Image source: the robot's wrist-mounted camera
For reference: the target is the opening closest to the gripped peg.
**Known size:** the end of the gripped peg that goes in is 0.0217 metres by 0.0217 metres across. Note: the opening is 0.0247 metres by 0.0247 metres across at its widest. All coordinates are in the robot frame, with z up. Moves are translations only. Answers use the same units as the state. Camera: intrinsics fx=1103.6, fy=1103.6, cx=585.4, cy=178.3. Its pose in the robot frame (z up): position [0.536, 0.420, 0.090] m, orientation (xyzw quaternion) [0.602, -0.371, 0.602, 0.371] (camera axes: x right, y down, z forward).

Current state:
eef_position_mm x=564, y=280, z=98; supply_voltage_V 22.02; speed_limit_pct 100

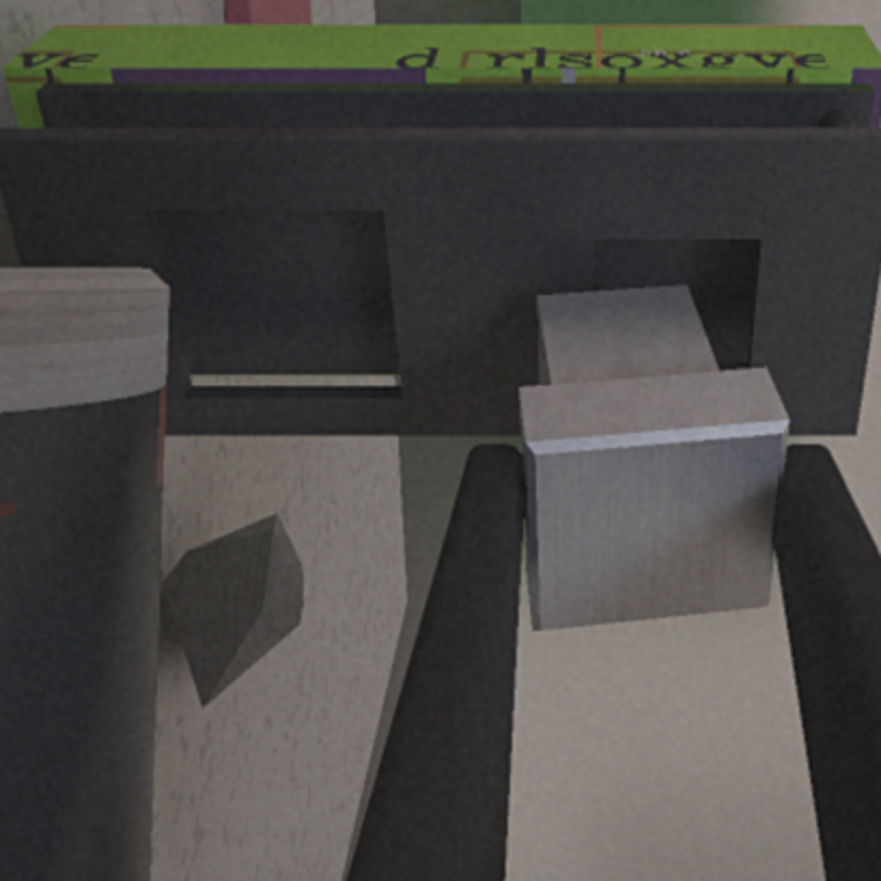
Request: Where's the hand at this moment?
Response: x=564, y=280, z=98
